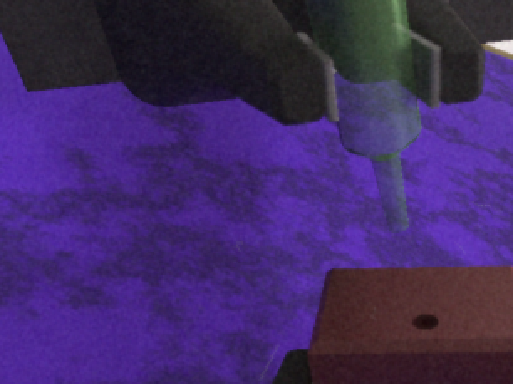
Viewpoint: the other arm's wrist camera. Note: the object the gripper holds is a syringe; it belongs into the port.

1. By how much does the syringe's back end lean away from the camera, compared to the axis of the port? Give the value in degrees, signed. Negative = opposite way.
-10.1
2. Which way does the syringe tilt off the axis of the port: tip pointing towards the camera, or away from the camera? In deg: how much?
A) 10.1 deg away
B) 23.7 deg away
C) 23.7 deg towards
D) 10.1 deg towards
A
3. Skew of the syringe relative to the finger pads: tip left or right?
right
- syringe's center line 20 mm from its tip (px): [375, 107]
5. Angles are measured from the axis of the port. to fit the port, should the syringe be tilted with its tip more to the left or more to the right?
left
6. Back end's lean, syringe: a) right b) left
b
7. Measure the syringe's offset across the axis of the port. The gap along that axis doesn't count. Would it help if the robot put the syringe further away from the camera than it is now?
No
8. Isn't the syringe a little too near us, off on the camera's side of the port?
No
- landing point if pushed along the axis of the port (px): [401, 303]
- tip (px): [398, 226]
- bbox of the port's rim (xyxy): [412, 314, 438, 329]
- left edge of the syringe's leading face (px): [388, 227]
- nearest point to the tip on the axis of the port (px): [425, 243]
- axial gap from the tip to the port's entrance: 15 mm
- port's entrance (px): [425, 321]
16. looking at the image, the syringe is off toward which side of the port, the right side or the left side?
the left side
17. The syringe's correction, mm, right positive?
4 mm
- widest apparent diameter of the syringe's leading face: 21 px
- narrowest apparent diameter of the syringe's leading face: 13 px
